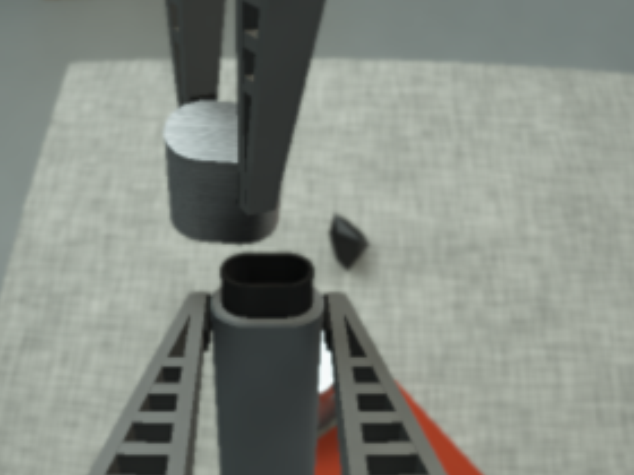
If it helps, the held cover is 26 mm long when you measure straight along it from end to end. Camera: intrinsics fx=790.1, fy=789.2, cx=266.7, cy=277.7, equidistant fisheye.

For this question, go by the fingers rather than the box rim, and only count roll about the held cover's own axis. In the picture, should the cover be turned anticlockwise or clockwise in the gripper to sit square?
anticlockwise

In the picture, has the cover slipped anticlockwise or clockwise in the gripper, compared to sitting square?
clockwise

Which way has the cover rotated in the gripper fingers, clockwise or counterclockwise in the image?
Clockwise

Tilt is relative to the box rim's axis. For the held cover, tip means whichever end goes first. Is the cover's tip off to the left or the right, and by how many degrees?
The left, 2°

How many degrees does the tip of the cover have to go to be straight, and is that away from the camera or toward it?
19°, toward the camera

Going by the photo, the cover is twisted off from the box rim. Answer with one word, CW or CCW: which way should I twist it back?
CCW

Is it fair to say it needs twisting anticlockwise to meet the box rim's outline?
Yes

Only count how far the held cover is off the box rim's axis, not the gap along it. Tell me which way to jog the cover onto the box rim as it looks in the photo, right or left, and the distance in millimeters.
Right, 9 millimeters

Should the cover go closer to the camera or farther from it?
Closer

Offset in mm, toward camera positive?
-17 mm
